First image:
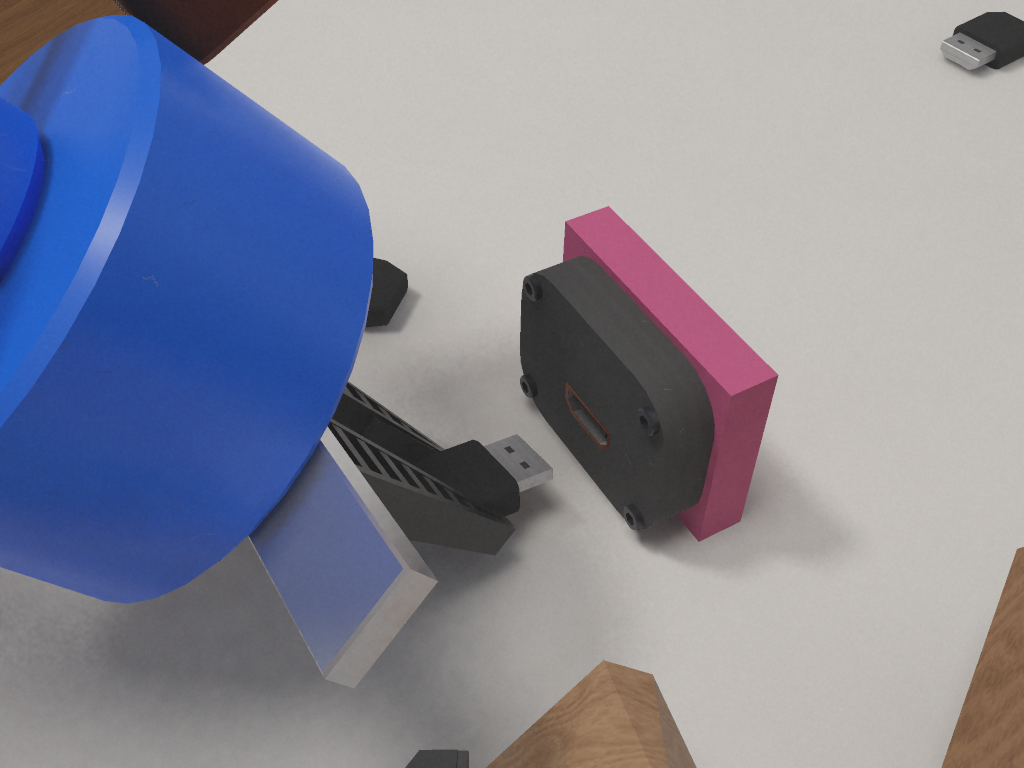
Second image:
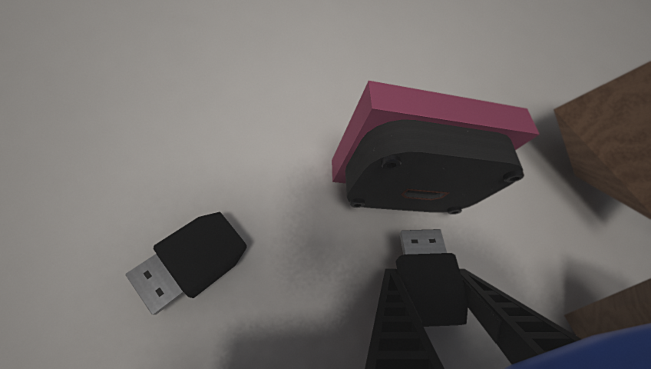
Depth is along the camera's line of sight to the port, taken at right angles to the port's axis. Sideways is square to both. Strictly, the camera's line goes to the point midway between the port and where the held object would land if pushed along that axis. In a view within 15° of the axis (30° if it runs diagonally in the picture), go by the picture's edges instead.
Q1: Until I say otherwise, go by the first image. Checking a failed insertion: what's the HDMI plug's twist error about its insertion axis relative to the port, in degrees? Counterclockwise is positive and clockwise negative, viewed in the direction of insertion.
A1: 13.0°
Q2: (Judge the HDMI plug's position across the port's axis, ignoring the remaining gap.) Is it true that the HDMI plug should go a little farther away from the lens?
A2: No
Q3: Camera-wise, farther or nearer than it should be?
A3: Farther
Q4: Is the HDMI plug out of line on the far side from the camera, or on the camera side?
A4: On the far side from the camera, 5.3 mm.
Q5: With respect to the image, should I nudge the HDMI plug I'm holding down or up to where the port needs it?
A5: up
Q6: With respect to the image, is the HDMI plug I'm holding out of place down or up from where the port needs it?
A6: down
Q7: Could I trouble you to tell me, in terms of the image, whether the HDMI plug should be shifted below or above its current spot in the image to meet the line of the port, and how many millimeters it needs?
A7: Above, 3.3 mm
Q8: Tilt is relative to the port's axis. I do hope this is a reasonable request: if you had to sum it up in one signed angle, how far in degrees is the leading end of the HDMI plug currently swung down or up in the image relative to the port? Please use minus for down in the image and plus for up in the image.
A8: -2.4°
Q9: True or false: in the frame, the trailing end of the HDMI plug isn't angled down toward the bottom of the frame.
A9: True
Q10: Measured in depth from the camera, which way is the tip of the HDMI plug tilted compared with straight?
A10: Away from the camera
